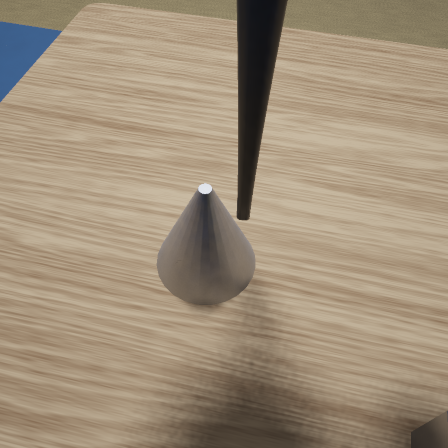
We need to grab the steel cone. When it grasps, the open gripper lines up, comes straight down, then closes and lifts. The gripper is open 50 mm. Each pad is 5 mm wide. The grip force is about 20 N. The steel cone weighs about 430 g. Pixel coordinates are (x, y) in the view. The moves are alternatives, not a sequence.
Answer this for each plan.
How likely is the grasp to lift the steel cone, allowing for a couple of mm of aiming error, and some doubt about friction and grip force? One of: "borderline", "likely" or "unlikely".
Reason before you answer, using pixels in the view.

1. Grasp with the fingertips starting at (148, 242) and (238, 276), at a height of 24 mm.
Way in: clear.
The fingers overlap it by 10 mm from their tips.
They meet a corner or a slope.
That's too steep for friction to hold.
Answer: unlikely

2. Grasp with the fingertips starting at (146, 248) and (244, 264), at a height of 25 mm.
Way in: clear.
The fingers overlap it by 13 mm from their tips.
They meet a corner or a slope.
That's too steep for friction to hold.
Answer: unlikely
